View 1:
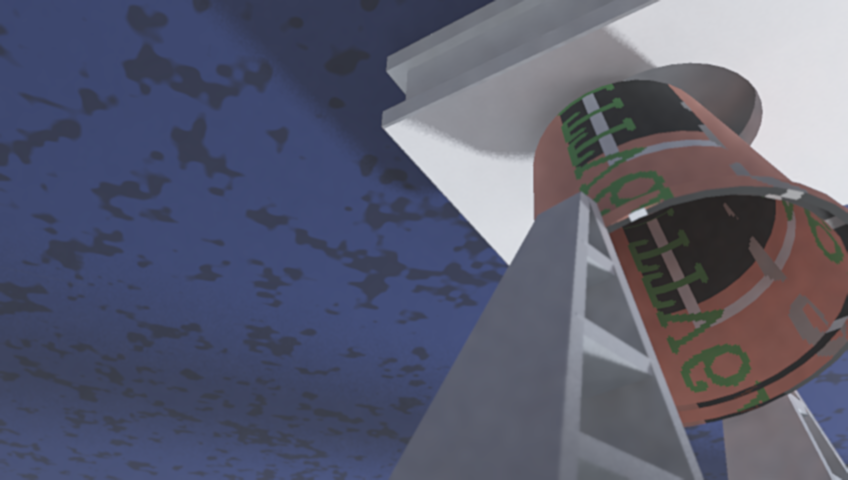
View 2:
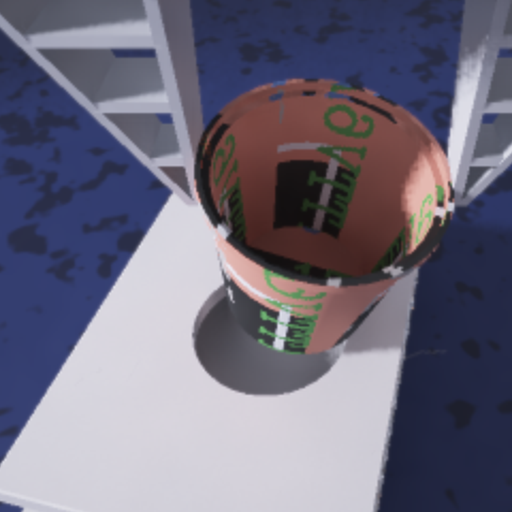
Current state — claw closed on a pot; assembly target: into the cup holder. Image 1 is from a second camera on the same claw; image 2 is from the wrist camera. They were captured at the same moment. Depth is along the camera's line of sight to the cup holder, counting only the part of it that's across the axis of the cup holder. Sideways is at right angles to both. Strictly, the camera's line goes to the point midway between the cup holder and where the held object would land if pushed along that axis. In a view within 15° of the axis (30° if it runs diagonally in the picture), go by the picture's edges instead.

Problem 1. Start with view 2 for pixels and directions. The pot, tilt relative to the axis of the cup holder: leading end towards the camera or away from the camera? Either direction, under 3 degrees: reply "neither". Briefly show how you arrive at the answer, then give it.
Leading end at (298, 285)
30 mm back along its center line: (319, 202)
If it were straight, that would be at (294, 176)
The difference has a component of 23.7 px towards the camera
At about 3.7 px/mm, that's 23.7 / 3.7 = 6.4 mm
Its rear end leans asin(6.4 / 30) = 12° that way, so its leading end points away from the camera
Answer: Away

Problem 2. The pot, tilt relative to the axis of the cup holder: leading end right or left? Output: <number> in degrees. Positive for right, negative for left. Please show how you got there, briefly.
Leading end at (298, 285)
30 mm back along its center line: (319, 202)
If it were straight, that would be at (294, 176)
The difference has a component of 22.4 px right
At about 5.63 px/mm, that's 22.4 / 5.63 = 4.0 mm
Its rear end leans asin(4.0 / 30) = 8° that way, so its leading end points left
Answer: -8

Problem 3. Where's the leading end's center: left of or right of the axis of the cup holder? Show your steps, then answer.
Leading end at (298, 285), cup holder at (270, 326)
Gap along the axis ≈ 5.9 mm
Pushed straight in, it lands at (299, 303)
Its miss has a component of 30.3 px right
Scale that way ≈ 4.71 px/mm
Offset = 30.3 / 4.71 = 6.4 mm
Answer: Right

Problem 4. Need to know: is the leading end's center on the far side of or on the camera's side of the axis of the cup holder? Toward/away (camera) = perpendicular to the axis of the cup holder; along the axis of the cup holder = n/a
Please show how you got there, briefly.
View 2: leading end at (298, 285), cup holder at (270, 326)
View 1: leading end at (620, 161), cup holder at (663, 137)
Let g be the gap along the axis, d the offset away from view 2's camera, and s the offset to the right in view 2
s ≈ 6.4 mm
In view 2 it looks 7.7 mm out along the axis: 0.61 g + 0.8 d - 0.03 s = 7.7
In view 1 it looks -7.7 mm across the axis (right is positive): -0.91 d - 0.42 s = -7.7
Solving: g = 5.7 mm, d = 5.5 mm
Answer: Far side
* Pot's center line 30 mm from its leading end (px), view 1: (674, 278)
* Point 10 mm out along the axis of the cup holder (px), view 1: (675, 179)
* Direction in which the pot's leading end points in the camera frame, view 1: [-0.01, -0.63, 0.78]
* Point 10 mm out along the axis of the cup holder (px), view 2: (267, 295)
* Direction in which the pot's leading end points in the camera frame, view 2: [-0.15, 0.61, 0.78]
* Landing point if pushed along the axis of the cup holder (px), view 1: (615, 137)
